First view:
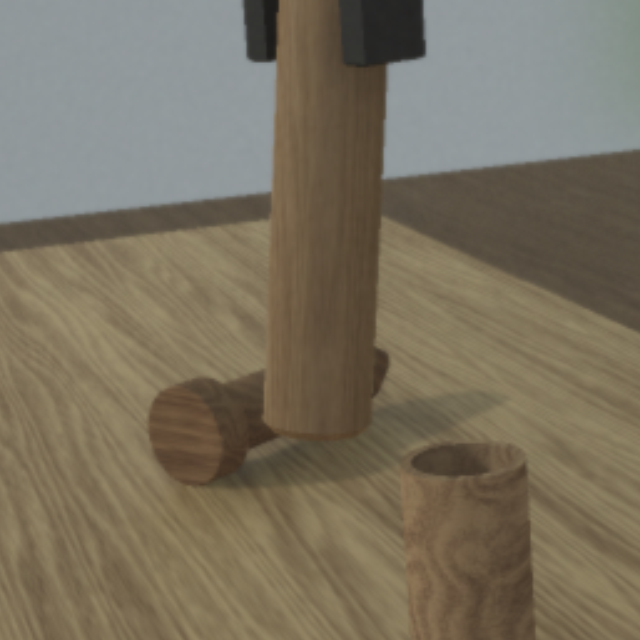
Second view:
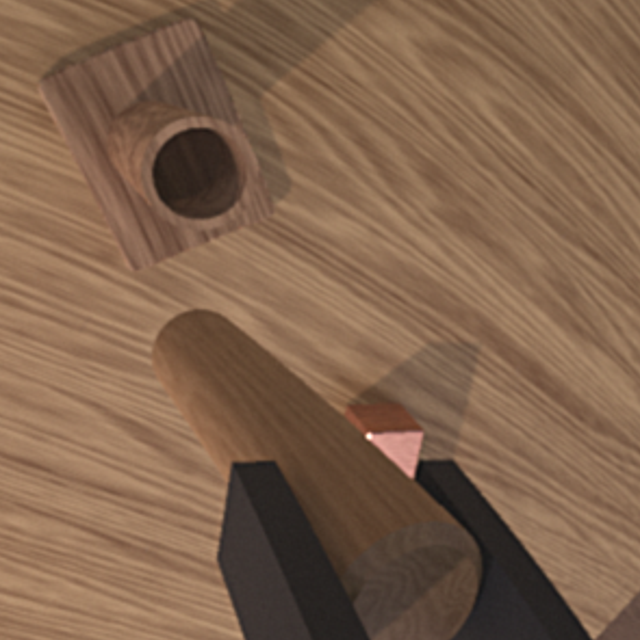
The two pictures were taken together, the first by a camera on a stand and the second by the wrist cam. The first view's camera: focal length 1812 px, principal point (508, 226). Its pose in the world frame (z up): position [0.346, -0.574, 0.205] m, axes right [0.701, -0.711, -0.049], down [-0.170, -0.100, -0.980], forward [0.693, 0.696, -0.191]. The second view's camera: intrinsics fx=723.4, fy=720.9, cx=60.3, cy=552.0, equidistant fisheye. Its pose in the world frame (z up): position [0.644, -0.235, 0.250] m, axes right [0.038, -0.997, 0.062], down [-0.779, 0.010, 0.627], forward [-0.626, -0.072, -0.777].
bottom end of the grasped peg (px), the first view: (317, 429)
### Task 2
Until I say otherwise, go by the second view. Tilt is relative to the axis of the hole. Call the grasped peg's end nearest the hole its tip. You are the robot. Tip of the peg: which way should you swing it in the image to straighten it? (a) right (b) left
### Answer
a
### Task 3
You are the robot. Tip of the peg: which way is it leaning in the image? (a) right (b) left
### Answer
b
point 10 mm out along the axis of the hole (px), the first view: (460, 417)
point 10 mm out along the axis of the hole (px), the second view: (210, 180)
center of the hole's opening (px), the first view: (463, 459)
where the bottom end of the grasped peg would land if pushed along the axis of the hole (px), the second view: (180, 326)
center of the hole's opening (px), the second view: (200, 174)
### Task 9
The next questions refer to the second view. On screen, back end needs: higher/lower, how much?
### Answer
Lower, 6°
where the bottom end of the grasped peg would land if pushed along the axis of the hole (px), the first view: (322, 508)
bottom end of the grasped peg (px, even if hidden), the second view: (195, 352)
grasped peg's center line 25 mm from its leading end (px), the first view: (321, 314)
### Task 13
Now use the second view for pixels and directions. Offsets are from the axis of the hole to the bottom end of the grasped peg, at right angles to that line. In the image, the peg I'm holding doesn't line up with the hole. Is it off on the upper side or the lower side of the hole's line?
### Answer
lower
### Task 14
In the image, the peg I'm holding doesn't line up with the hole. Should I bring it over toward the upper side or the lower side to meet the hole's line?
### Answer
upper
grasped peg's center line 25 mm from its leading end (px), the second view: (227, 386)
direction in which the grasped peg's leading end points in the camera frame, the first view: [-0.05, 0.99, 0.14]
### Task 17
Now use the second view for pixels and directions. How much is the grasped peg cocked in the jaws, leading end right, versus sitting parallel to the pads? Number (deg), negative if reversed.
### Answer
-2
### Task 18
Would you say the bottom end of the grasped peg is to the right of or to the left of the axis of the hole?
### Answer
left
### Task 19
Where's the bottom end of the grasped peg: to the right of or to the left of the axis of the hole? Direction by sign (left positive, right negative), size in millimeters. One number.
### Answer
+2.2
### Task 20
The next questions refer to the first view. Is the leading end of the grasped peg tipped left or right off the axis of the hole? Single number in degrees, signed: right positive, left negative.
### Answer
-6
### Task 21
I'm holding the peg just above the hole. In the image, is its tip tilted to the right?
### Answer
No
